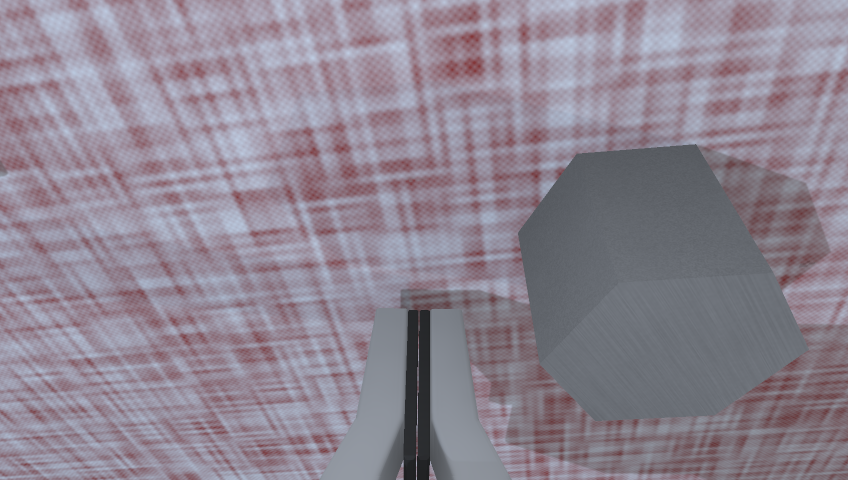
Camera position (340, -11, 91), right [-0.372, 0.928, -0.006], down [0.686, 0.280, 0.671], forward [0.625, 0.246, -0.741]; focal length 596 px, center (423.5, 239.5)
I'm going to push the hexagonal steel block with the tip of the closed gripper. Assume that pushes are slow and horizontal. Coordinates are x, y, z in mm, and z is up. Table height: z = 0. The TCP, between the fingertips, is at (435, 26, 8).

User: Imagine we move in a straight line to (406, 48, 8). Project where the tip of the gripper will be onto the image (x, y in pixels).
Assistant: (578, 271)

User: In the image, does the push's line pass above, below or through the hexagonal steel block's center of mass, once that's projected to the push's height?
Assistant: Through it

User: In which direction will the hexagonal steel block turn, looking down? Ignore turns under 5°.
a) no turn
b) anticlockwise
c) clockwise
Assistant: a
